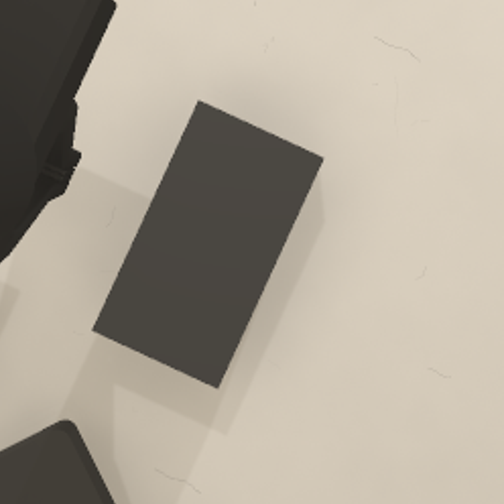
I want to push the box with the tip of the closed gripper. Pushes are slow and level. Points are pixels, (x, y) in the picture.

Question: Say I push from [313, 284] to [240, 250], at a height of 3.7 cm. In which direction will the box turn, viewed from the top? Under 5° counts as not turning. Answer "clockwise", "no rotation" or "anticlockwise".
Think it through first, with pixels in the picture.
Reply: In the picture, it goes mostly left.
The center of mass is at [211, 238].
The push's line passes through the center of mass.
Pushing left, through the center of mass, slides it with almost no turn.
Answer: no rotation
